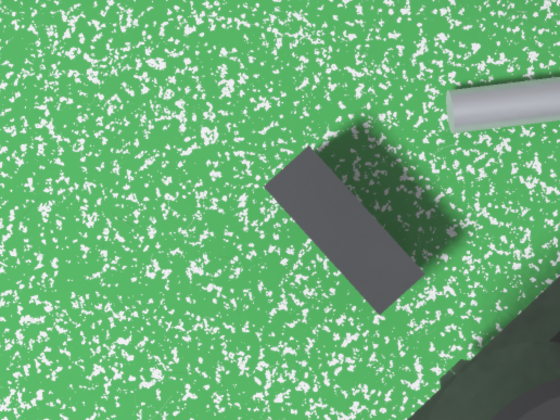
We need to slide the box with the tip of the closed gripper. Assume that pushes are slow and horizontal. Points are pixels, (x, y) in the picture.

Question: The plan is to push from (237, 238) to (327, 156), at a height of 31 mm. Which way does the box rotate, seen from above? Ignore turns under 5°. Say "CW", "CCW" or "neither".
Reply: CW
